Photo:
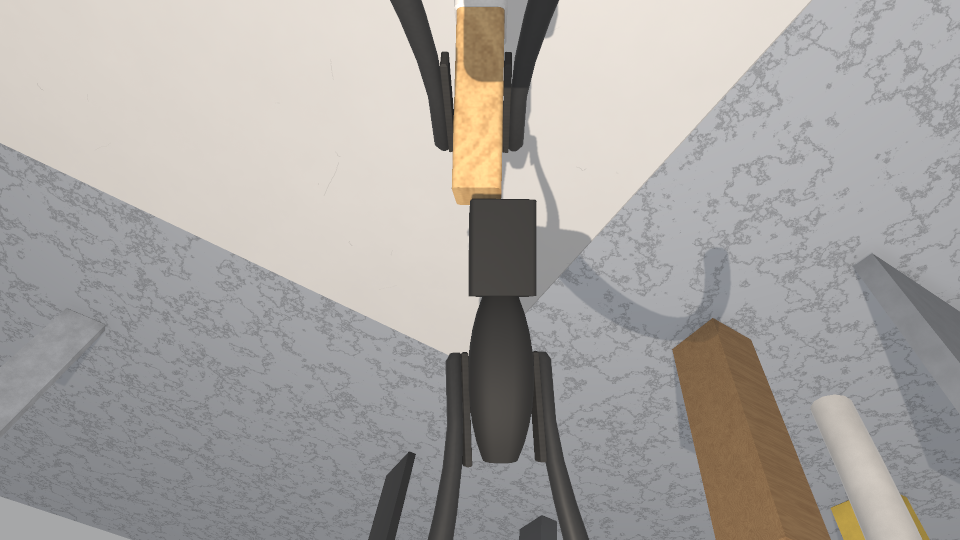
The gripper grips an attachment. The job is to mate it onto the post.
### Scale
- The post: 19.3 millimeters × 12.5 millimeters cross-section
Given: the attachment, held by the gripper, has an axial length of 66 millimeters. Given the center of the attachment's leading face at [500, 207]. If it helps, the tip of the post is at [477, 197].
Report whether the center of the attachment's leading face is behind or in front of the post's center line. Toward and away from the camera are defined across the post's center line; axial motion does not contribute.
behind

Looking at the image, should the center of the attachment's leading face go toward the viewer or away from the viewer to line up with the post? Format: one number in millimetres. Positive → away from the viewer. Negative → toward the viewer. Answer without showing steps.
-4.7

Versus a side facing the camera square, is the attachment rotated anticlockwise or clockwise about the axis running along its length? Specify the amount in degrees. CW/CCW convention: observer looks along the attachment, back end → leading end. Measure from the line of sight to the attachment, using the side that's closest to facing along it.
clockwise, 4°

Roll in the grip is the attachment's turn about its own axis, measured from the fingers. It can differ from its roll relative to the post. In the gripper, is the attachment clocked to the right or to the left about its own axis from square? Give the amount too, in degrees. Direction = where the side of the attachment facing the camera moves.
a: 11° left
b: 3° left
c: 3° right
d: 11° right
a

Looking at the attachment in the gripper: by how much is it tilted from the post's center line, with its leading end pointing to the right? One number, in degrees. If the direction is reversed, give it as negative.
-1

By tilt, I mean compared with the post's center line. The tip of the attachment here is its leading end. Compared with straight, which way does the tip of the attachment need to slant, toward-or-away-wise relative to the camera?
Away from the camera

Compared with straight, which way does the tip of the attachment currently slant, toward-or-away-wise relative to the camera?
Toward the camera

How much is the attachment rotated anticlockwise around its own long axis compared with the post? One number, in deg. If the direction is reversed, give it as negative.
-4

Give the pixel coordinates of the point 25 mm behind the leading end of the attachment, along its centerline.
[499, 298]

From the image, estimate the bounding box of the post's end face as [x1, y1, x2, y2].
[451, 187, 501, 205]

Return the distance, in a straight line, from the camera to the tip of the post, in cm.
13.7 cm

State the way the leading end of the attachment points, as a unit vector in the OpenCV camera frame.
[0.01, -1.00, 0.07]

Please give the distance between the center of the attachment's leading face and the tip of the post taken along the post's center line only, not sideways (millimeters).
1.7 mm

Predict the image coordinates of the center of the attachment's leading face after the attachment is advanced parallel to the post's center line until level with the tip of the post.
[500, 201]
